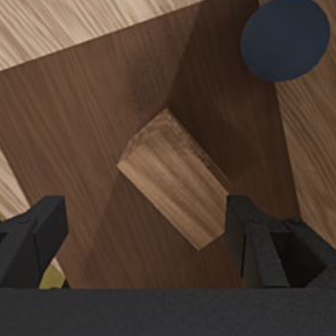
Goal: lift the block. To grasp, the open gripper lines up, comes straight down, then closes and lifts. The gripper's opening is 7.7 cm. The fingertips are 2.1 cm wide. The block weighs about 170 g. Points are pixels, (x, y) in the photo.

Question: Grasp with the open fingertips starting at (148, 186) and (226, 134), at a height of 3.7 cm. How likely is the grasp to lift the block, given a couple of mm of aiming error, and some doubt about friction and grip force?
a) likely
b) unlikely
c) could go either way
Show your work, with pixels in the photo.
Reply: Way in: clear.
The fingers overlap it by 3.4 cm from their tips.
Width at the pads: 4.7 cm
Once gripped, the pads press on it about 5° from head-on.
Weight: about 170 g
Center of mass: (181, 171), 0.6 cm horizontally from the middle of where it's gripped
The pads can hold that.
Answer: a
